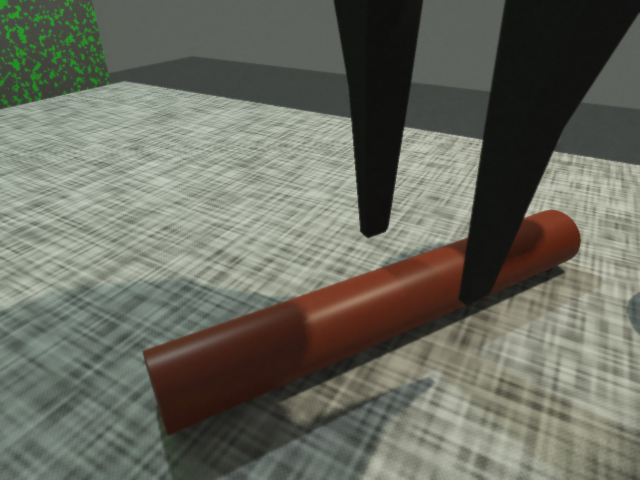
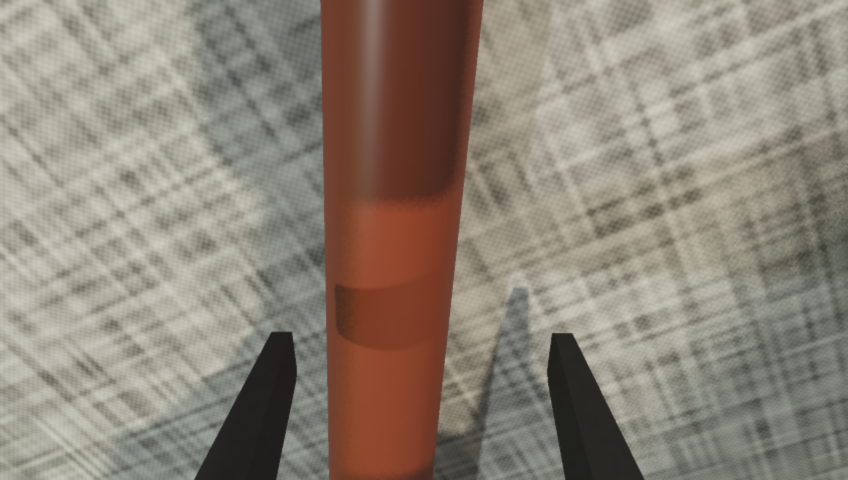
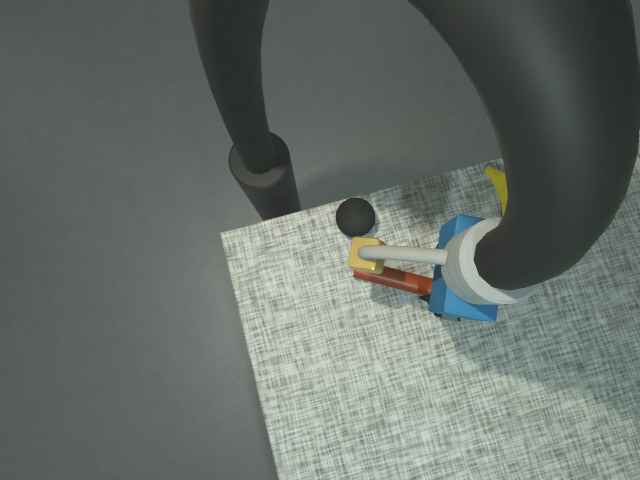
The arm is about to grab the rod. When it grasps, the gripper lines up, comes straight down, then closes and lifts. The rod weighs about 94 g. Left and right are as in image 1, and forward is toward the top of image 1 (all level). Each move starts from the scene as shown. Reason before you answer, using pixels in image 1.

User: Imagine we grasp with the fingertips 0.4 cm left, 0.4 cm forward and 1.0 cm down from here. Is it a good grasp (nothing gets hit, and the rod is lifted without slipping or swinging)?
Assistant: Open fingertips: (365, 251) and (451, 312)
Their height above the table: 2.3 cm
Way in: clear.
The fingers overlap it by 0.3 cm from their tips.
They meet a corner or a slope.
That's too steep for friction to hold.
Answer: No.

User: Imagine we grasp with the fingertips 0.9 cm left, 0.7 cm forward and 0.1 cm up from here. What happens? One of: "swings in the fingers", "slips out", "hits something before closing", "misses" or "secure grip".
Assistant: Open fingertips: (354, 224) and (439, 281)
Their height above the table: 3.5 cm
Way in: clear.
Between the pads: nothing. They close 0.8 cm short of it.
Answer: misses

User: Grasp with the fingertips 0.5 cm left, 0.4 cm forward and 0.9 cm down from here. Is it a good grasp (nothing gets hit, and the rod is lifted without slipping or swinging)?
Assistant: Open fingertips: (363, 248) and (448, 309)
Their height above the table: 2.4 cm
Way in: clear.
The fingers overlap it by 0.3 cm from their tips.
They meet a corner or a slope.
That's too steep for friction to hold.
Answer: No

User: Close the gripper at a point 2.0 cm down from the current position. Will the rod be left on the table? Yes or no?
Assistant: Open fingertips: (373, 276) and (459, 342)
Their height above the table: 1.3 cm
Way in: clear.
The fingers overlap it by 1.3 cm from their tips.
Width at the pads: 2.6 cm
Once gripped, the pads press on it head-on.
Weight: about 94 g
Center of mass: (400, 296), 0.1 cm horizontally from the middle of where it's gripped
The pads can hold that.
Answer: No

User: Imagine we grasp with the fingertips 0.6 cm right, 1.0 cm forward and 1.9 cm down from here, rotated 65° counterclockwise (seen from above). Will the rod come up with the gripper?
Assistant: Open fingertips: (366, 291) and (478, 282)
Their height above the table: 1.5 cm
Way in: a finger hits the rod at (370, 276).
Answer: No.
